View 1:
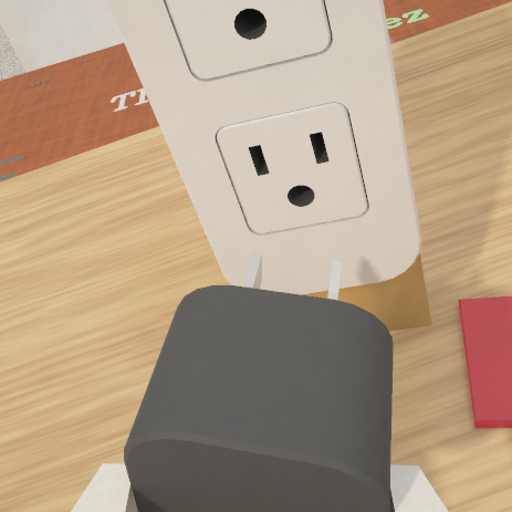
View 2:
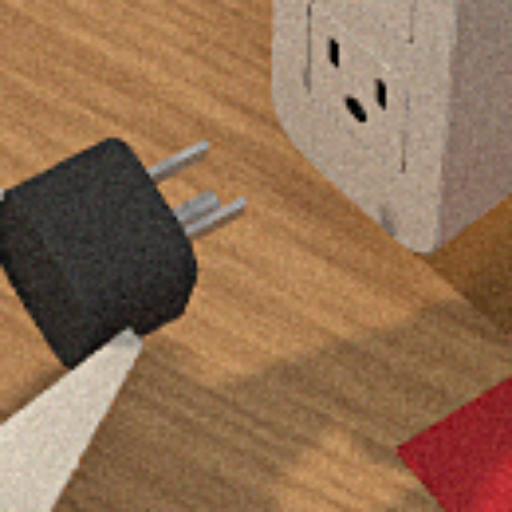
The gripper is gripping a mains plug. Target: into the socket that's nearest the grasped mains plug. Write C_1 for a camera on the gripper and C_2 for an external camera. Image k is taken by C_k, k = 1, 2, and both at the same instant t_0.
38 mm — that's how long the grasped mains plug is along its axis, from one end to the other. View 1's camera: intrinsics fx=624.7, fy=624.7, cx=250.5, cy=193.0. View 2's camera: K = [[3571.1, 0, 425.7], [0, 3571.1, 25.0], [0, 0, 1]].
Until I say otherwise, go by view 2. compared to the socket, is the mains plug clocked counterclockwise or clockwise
clockwise

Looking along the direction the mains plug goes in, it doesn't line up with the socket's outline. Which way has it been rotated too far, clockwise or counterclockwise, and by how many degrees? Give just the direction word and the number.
clockwise 15.4

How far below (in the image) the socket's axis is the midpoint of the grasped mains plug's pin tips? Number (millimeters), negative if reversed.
0

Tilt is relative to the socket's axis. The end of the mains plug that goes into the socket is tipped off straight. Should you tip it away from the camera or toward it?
away

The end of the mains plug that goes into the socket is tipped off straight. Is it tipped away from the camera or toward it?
toward

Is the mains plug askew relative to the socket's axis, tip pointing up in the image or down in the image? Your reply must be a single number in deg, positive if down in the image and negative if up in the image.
+7.7

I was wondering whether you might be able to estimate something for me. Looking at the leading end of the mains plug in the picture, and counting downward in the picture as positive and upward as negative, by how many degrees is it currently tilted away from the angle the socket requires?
+7.7°
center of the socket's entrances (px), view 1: (294, 174)
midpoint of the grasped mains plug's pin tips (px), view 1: (295, 290)
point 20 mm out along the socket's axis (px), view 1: (295, 237)
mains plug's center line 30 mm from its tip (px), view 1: (263, 459)
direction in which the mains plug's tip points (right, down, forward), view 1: [0.19, -0.62, 0.76]
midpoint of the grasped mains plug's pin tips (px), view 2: (220, 188)
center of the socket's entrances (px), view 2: (356, 89)
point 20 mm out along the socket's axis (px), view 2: (275, 148)
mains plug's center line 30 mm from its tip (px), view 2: (78, 263)
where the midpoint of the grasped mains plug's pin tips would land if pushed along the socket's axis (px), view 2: (356, 89)
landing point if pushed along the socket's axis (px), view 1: (294, 174)
